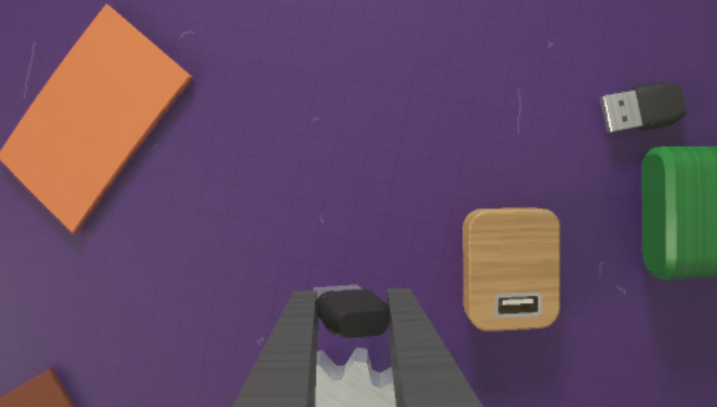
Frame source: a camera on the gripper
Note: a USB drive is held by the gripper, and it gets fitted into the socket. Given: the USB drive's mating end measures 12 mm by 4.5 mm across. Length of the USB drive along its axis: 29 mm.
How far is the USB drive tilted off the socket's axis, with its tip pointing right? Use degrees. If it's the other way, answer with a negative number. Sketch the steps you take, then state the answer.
Tip at [335, 294]
20 mm back along its center line: [353, 313]
If it were straight, that would be at [329, 308]
The difference has a component of 23.7 px right
At about 4.32 px/mm, that's 23.7 / 4.32 = 5.5 mm
Its tail end leans asin(5.5 / 20) = 16° that way, so its tip points left
Final answer: -16
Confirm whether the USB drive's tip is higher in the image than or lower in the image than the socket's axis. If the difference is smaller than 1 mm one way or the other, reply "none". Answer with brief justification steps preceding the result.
Tip at [335, 294], socket at [518, 305]
Gap along the axis ≈ 24.9 mm
Pushed straight in, it lands at [341, 280]
Its miss has a component of 26.6 px up in the image
Scale that way ≈ 3.25 px/mm
Offset = 26.6 / 3.25 = 8.2 mm
Final answer: higher
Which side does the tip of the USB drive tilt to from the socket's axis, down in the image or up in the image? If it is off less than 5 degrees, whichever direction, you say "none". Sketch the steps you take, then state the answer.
Tip at [335, 294]
20 mm back along its center line: [353, 313]
If it were straight, that would be at [329, 308]
The difference has a component of 5.2 px down in the image
At about 4.24 px/mm, that's 5.2 / 4.24 = 1.2 mm
Its tail end leans asin(1.2 / 20) = 3° that way, so its tip points up in the image
Final answer: none
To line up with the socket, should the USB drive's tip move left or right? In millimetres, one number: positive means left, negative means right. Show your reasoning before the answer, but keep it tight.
Tip at [335, 294], socket at [518, 305]
Gap along the axis ≈ 24.9 mm
Pushed straight in, it lands at [341, 280]
Its miss has a component of 178.6 px left
Scale that way ≈ 3.29 px/mm
Offset = 178.6 / 3.29 = 54.3 mm
Final answer: -54.3
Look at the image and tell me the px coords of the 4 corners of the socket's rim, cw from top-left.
[498, 297], [538, 295], [538, 312], [498, 314]
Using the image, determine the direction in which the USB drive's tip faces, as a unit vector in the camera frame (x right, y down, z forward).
[-0.29, -0.09, 0.95]
